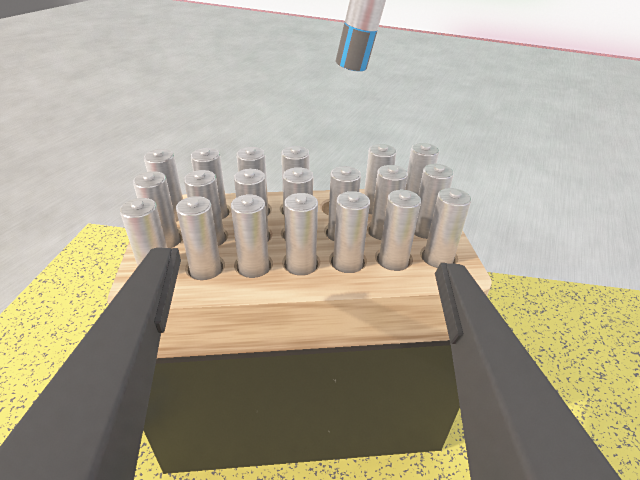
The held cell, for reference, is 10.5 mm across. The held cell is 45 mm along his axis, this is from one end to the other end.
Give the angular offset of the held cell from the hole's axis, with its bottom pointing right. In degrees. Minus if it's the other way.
-10.8
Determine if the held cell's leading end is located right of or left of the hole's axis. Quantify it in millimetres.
2.0 mm right
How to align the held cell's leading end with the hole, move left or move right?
left
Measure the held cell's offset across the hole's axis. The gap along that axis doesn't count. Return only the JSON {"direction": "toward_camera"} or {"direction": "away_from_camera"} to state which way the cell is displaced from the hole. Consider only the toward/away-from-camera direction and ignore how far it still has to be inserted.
{"direction": "toward_camera"}
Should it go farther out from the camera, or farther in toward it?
Farther out from the camera, 2.2 mm.
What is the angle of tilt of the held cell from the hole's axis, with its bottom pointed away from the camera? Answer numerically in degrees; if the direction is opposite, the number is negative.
0.8
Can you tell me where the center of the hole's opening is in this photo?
(336, 207)
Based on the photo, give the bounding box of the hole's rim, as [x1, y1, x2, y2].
[321, 199, 350, 215]
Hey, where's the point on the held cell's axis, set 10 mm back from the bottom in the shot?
(359, 33)
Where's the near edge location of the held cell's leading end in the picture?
(350, 70)
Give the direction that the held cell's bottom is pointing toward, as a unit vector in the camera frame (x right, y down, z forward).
[-0.21, 0.74, 0.64]
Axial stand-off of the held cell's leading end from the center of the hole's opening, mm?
57.0 mm
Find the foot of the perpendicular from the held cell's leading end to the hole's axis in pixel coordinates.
(344, 63)
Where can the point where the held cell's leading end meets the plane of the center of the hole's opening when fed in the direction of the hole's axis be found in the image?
(340, 210)
